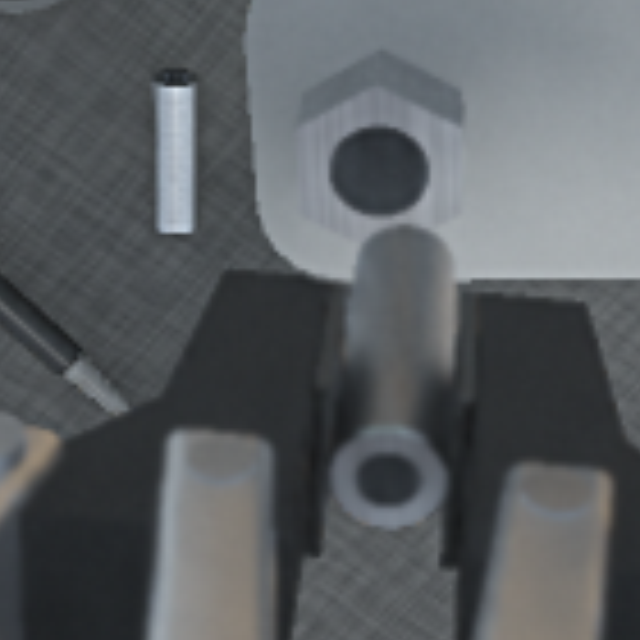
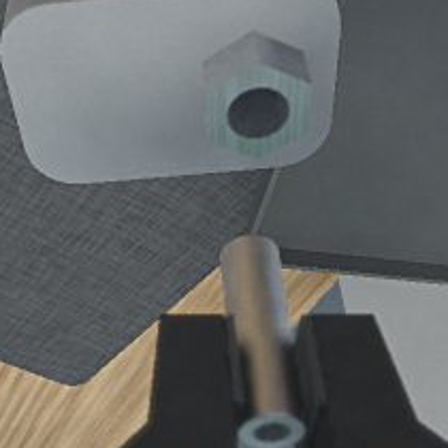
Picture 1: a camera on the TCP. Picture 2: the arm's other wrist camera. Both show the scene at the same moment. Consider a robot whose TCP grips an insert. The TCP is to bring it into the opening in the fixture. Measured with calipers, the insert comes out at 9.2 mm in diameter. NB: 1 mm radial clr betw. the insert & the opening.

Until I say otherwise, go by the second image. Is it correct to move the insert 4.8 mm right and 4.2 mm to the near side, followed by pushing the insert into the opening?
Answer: Yes. It's already straight, so go ahead.
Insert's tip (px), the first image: [405, 269]
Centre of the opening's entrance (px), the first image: [379, 172]
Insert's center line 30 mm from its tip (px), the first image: [389, 465]
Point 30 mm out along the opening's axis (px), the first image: [360, 317]
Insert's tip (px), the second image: [249, 255]
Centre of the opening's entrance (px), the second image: [258, 113]
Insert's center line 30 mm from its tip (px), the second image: [270, 421]
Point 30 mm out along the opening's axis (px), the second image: [278, 236]
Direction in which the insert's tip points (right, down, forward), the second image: [0.00, -0.77, 0.64]
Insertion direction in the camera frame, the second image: [0.00, -0.77, 0.64]
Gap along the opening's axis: 29.2 mm
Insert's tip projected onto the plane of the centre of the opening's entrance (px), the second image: [233, 137]
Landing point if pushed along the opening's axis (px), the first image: [417, 132]

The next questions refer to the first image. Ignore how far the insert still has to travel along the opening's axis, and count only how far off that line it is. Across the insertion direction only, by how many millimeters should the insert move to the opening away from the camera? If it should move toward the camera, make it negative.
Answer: +5.2 mm
